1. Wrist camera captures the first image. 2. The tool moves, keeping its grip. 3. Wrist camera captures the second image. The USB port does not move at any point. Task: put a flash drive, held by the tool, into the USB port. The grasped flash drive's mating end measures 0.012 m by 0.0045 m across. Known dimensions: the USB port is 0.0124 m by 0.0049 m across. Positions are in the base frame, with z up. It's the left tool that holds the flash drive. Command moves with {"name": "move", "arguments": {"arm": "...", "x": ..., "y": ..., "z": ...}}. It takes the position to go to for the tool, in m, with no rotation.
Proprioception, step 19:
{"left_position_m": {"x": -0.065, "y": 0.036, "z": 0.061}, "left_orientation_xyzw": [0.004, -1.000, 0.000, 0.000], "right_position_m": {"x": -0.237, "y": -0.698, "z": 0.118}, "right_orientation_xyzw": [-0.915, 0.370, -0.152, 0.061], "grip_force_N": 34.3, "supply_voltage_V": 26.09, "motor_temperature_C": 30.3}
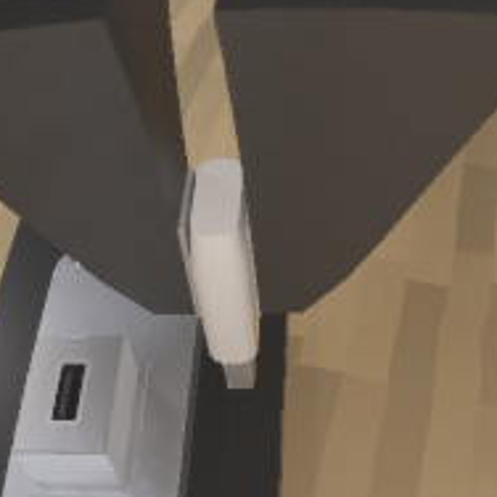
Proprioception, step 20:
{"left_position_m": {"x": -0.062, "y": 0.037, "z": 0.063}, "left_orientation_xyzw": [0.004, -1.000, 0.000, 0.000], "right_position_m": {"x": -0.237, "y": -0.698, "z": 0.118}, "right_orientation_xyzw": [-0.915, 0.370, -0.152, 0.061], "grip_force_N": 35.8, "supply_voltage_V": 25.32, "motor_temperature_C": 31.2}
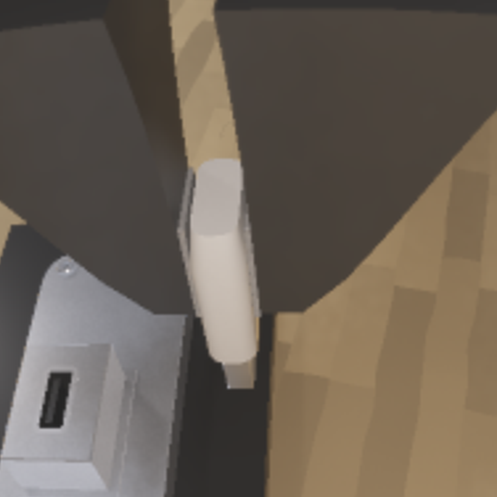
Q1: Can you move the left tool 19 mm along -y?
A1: {"name": "move", "arguments": {"arm": "left", "x": -0.062, "y": 0.018, "z": 0.063}}
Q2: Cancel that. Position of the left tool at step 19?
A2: {"x": -0.065, "y": 0.036, "z": 0.061}
